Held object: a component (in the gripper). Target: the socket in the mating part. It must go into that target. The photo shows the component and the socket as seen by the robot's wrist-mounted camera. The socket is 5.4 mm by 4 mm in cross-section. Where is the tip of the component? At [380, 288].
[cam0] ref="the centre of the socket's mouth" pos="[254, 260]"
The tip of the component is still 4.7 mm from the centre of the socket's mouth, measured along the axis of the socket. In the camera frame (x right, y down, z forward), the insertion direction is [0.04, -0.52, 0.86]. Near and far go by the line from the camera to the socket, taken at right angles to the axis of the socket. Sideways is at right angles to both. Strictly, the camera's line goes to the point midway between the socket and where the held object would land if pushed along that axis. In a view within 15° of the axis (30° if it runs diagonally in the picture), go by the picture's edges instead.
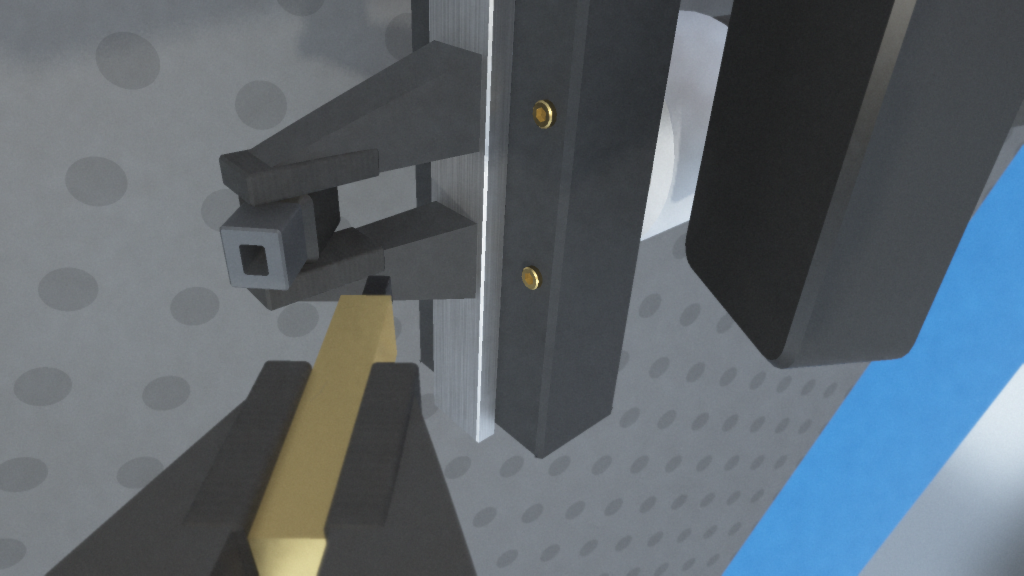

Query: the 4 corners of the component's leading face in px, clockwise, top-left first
[367, 274], [390, 275], [393, 301], [371, 301]

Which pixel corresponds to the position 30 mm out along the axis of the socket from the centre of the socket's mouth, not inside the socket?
[158, 384]

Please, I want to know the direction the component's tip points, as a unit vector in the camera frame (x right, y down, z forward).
[0.00, -0.55, 0.83]

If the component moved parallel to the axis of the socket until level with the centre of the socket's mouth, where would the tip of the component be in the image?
[386, 272]

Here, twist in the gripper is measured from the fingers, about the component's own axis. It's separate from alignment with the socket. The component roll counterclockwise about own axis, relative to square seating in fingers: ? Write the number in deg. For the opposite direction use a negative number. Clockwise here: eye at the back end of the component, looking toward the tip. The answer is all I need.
0

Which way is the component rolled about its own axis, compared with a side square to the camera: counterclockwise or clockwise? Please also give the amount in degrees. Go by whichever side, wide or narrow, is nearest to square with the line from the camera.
19° counterclockwise

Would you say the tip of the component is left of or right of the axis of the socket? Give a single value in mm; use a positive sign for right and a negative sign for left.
18.2

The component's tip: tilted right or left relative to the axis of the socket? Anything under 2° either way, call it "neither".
Left

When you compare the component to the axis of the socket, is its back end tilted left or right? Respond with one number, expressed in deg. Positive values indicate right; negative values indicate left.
3

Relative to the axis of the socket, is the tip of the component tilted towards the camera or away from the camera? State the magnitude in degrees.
1° towards
